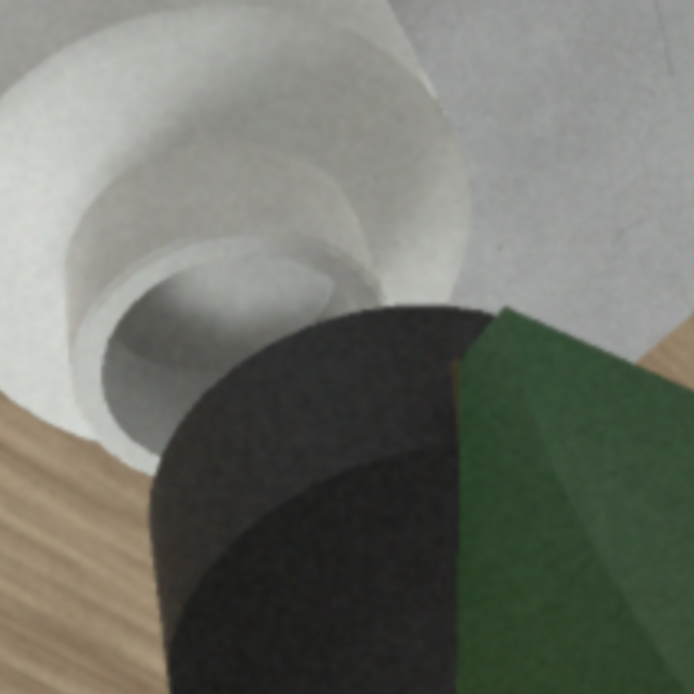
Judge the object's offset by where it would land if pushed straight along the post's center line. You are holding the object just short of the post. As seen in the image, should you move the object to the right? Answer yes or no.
No

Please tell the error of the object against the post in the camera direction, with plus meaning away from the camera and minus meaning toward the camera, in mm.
-5.4 mm

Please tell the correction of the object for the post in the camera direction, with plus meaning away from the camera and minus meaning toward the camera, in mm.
+5.4 mm
